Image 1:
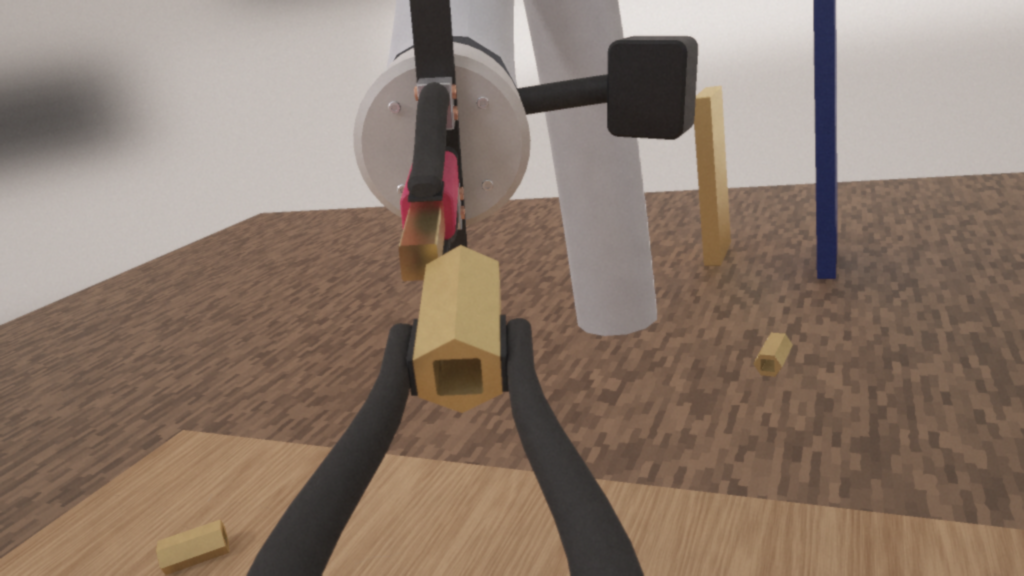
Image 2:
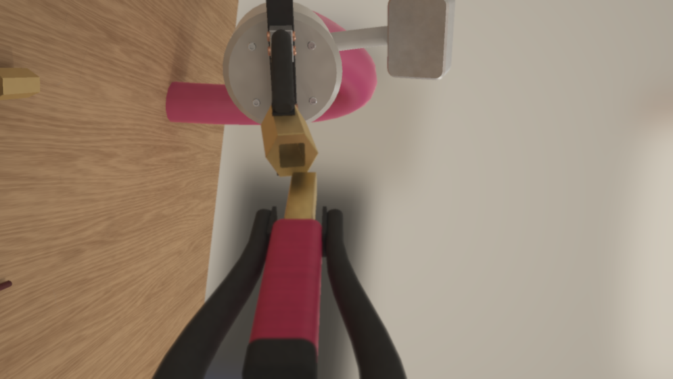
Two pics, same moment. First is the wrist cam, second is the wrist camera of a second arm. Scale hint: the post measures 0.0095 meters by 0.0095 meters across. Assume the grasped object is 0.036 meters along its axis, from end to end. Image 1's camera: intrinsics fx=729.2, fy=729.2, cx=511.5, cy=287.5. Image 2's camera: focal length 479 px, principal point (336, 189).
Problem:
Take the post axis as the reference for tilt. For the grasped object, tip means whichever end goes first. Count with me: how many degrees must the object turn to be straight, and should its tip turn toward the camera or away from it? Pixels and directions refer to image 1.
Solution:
11 degrees, away from the camera.

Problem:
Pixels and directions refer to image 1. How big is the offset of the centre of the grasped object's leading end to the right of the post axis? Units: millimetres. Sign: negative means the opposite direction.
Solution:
11.4

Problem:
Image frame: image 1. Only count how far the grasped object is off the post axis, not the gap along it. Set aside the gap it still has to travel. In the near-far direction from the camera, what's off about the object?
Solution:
It's too far from the camera.

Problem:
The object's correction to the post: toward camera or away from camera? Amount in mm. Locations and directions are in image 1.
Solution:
Toward camera, 2.5 mm.

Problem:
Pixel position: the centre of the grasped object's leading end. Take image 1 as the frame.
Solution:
(464, 279)

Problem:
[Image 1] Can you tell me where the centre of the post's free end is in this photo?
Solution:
(419, 262)

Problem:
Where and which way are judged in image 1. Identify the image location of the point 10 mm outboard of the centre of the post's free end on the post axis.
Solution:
(416, 278)

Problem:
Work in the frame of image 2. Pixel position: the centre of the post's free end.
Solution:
(304, 182)

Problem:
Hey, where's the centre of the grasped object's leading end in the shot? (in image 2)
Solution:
(292, 155)

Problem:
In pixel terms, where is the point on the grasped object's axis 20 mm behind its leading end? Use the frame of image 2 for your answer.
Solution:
(287, 136)

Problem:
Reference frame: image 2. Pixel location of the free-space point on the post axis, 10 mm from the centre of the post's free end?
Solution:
(305, 170)

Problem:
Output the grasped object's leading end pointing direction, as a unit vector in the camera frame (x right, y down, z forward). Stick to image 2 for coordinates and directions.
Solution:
[0.19, 0.46, -0.87]

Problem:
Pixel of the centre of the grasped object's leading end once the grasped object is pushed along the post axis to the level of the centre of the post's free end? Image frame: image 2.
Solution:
(291, 157)

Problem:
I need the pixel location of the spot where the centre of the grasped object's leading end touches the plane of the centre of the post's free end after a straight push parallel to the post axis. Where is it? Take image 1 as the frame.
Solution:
(464, 276)

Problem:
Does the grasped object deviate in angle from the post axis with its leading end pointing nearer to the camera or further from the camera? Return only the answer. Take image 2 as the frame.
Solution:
Nearer
